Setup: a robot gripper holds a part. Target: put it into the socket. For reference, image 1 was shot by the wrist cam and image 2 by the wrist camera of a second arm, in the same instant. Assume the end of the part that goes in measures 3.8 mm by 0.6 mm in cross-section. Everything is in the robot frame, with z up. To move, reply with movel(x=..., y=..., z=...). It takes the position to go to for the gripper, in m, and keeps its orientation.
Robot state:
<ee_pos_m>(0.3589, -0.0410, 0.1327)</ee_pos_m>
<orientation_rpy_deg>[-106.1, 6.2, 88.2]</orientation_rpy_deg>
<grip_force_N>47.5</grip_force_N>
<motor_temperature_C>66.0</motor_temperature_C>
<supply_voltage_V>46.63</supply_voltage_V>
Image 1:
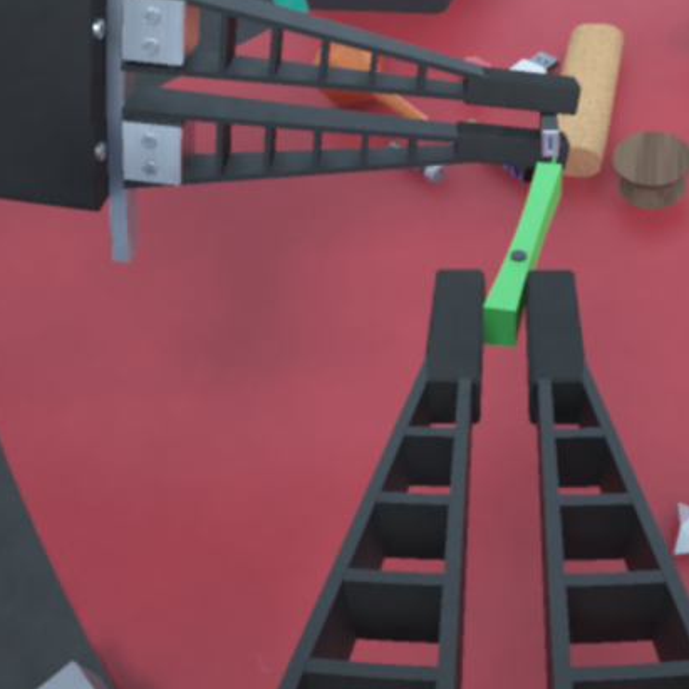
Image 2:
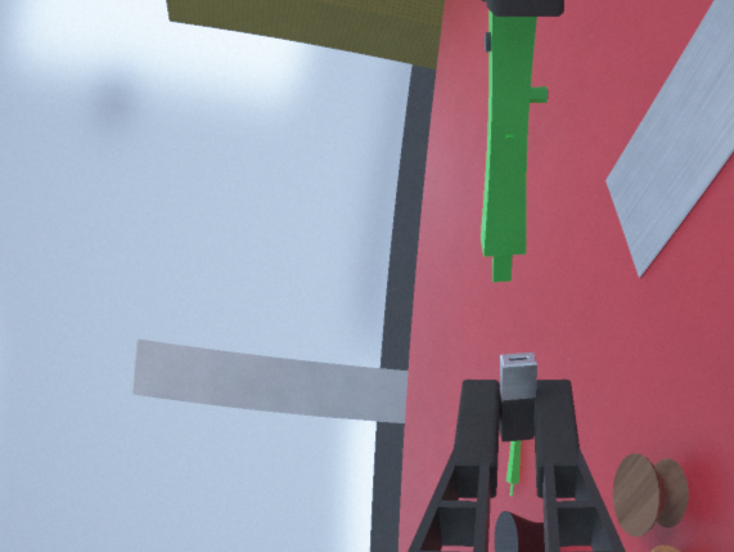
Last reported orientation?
[-106.1, 6.2, 88.2]
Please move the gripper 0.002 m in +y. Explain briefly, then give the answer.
Now at (0.3589, -0.0410, 0.1327)
Move by (0.0000, 0.0020, 0.0000)
x: 0.3589 + 0.0000 = 0.3589
y: -0.0410 + 0.0020 = -0.0390
z: 0.1327 + 0.0000 = 0.1327
Answer: movel(x=0.3589, y=-0.0390, z=0.1327)
